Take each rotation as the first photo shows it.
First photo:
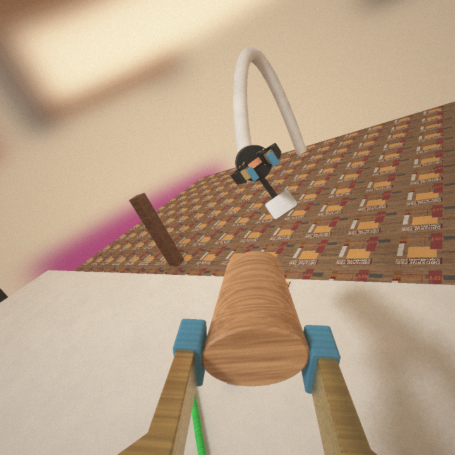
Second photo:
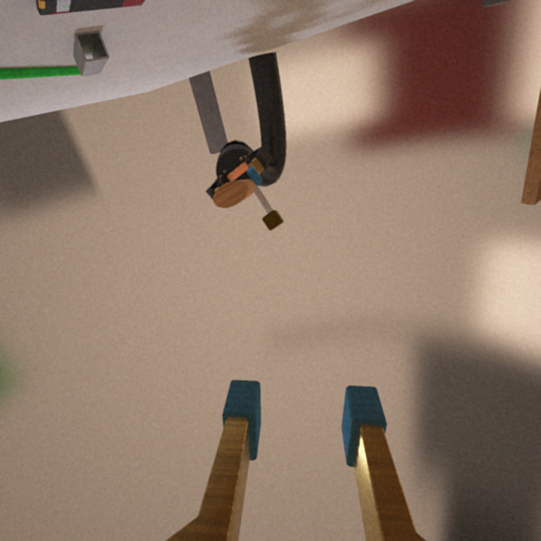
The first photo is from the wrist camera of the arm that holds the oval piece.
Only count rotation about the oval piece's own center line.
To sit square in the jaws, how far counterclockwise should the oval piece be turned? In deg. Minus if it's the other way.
-9
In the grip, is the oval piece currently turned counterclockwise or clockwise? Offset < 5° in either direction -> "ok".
Counterclockwise
